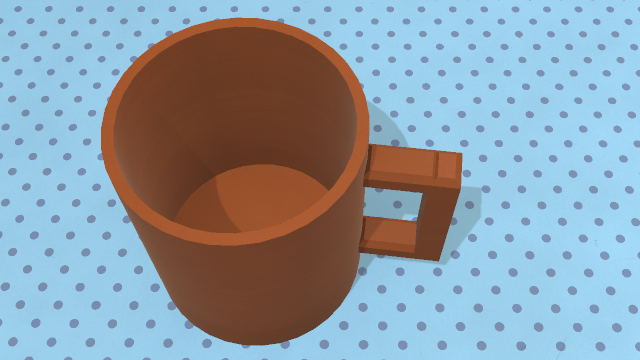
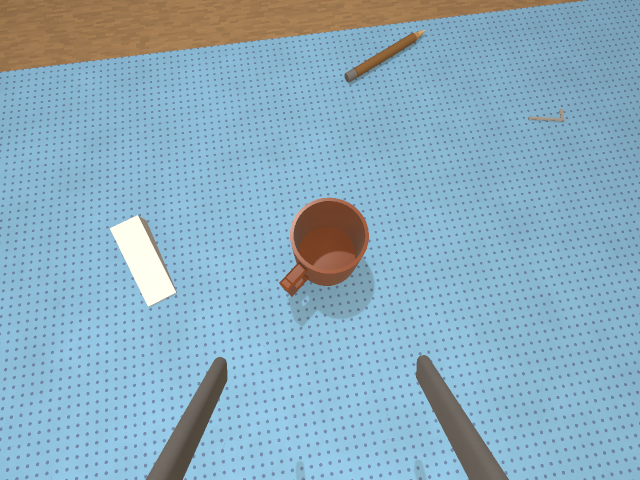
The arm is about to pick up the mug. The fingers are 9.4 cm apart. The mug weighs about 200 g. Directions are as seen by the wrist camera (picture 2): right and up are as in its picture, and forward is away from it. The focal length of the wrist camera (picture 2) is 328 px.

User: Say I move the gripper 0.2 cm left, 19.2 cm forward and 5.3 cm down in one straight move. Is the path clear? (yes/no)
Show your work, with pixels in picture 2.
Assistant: Path of the gripper's tip: (322, 368) to (318, 347)
Height above the table: 21.1 cm to 1.2 cm
Nothing is in the way.
Answer: yes
